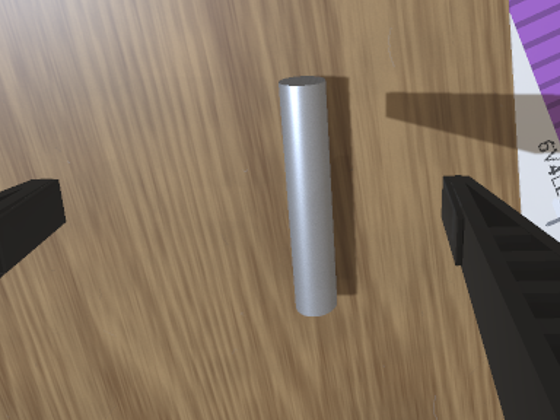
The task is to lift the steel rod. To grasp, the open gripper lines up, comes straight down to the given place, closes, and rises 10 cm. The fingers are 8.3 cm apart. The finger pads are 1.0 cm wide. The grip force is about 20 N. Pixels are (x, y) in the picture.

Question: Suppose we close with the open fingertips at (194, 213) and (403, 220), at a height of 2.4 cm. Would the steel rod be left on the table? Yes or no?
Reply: Yes
